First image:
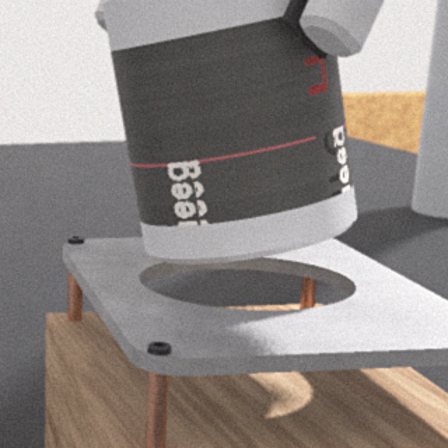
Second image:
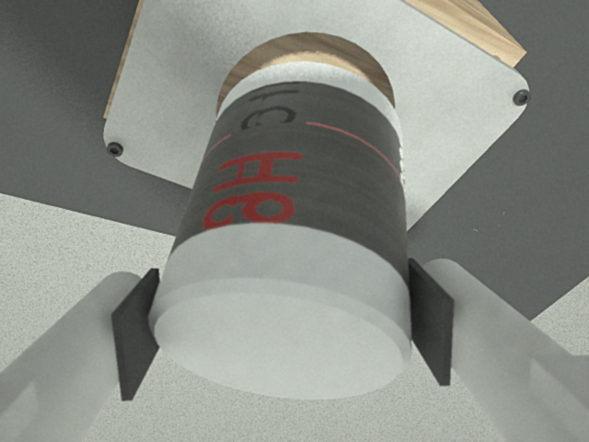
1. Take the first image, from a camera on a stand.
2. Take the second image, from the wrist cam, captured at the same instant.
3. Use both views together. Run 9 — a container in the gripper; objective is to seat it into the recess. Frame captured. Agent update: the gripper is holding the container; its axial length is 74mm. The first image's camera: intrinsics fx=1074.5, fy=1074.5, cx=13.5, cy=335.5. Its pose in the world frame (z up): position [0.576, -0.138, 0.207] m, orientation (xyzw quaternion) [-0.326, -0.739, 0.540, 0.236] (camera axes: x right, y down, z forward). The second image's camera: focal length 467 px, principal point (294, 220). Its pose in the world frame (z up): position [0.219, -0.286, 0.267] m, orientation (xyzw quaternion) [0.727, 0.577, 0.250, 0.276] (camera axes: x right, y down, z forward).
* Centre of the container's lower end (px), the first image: (249, 238)
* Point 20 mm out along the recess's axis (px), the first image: (250, 212)
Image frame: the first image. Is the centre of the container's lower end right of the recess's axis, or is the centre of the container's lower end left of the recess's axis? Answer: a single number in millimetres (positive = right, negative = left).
0.4
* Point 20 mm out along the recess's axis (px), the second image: (309, 155)
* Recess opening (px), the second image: (305, 121)
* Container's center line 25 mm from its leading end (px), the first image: (236, 152)
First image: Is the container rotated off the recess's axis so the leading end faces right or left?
Right
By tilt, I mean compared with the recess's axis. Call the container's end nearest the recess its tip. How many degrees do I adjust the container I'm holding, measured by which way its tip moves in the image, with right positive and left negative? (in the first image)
-12°
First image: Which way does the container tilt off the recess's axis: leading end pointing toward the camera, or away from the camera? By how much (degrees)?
1° toward
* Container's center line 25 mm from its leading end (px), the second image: (300, 196)
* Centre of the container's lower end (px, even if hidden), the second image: (308, 140)
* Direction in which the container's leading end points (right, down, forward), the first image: [0.20, 0.95, 0.24]
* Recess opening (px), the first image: (245, 280)
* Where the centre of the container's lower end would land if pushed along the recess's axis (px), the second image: (306, 119)
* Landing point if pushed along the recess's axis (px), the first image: (247, 280)
